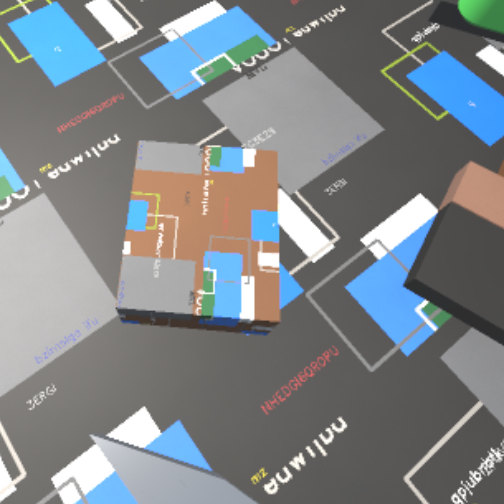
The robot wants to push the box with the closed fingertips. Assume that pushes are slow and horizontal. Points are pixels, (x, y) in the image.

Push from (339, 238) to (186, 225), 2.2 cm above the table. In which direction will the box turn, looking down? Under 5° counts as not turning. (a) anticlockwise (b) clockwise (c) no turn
c
